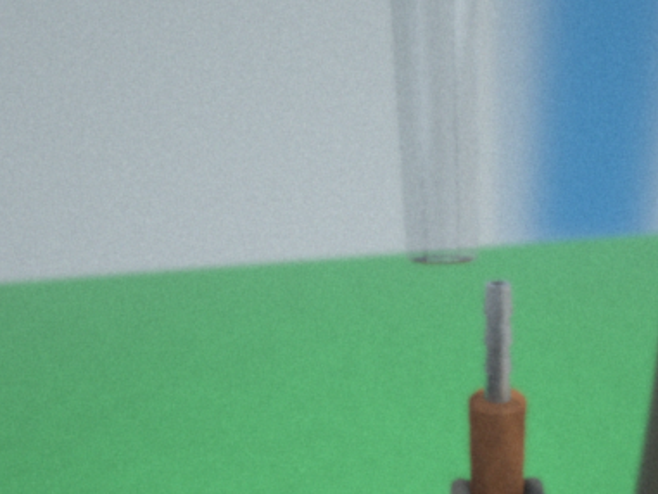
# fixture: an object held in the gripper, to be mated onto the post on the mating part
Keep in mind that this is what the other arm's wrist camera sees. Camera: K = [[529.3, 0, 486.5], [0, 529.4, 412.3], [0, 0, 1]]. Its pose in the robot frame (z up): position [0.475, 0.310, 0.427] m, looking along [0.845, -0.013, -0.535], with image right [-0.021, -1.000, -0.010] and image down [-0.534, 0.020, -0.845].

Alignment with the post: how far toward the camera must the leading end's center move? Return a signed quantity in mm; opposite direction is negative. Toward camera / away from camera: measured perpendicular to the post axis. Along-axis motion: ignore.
5.4
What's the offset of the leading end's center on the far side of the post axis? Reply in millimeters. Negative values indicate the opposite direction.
5.4
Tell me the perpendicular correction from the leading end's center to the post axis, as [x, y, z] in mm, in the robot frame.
[-5.3, -7.8, 0.3]
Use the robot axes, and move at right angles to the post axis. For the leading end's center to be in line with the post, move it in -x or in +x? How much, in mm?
-x, 5.3 mm
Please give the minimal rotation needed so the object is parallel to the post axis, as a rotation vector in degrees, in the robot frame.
[0, -6, 0]
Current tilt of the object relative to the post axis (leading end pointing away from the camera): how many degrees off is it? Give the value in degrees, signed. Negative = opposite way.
-6
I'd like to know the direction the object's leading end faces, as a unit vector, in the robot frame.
[-0.16, 0.01, -0.99]
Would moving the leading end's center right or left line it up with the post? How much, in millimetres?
right, 7.8 mm
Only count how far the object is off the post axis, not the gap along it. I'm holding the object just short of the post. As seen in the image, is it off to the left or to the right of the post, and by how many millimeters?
To the left, 7.8 mm
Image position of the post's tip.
x=498, y=283
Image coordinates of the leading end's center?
x=442, y=259
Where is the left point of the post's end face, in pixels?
x=485, y=283
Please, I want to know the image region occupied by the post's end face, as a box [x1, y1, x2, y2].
[485, 280, 510, 286]
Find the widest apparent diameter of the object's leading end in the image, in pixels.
71 px
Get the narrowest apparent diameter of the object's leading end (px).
9 px
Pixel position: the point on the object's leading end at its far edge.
x=444, y=255
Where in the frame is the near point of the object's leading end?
x=441, y=264
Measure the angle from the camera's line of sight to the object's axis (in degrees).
83 degrees
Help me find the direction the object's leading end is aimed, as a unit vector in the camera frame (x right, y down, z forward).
[0.01, 0.92, 0.39]
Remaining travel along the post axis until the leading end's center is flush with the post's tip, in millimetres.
2.1 mm
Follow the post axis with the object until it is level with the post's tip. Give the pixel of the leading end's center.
x=443, y=274
